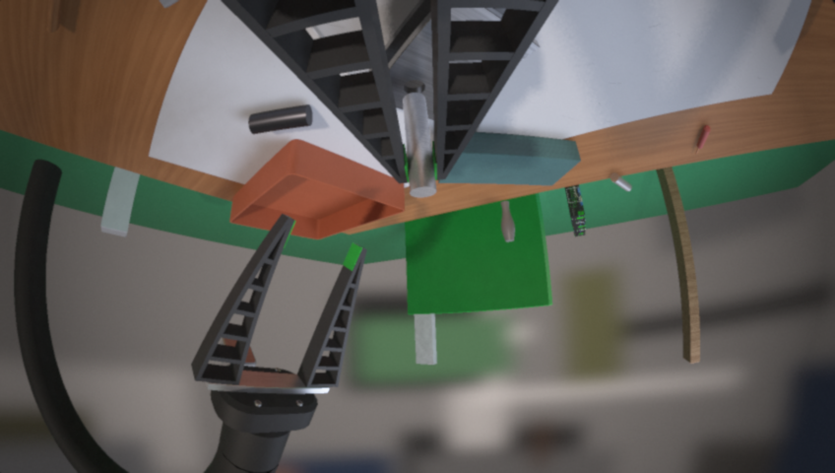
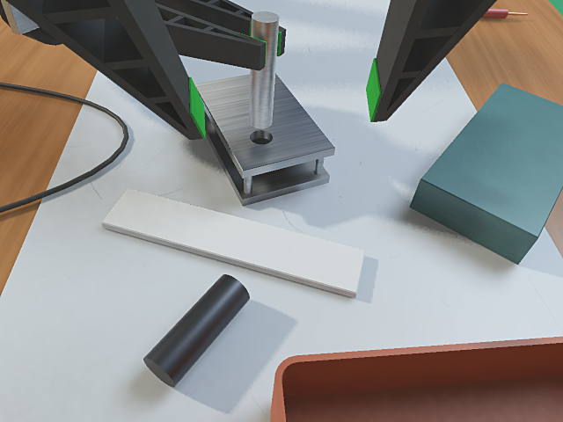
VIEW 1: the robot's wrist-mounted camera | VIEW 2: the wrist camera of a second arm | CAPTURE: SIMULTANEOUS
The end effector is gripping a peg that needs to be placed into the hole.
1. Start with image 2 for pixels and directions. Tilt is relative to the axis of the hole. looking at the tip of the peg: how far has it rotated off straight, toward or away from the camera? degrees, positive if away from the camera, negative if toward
-2°
